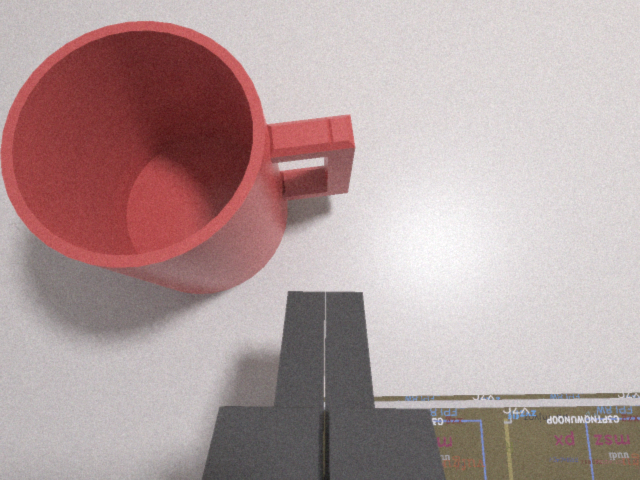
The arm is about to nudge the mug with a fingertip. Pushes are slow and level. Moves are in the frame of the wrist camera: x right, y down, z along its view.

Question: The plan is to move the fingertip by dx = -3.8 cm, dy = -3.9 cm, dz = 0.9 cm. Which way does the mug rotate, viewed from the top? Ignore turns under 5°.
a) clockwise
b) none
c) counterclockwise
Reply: b

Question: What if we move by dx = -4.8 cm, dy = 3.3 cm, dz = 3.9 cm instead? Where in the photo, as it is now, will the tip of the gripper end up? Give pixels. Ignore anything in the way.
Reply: (203, 375)

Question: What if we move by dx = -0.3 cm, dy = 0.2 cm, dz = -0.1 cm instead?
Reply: (314, 313)

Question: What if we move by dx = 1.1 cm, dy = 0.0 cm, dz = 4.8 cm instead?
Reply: (349, 289)

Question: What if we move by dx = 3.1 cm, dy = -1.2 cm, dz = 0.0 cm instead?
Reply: (425, 267)
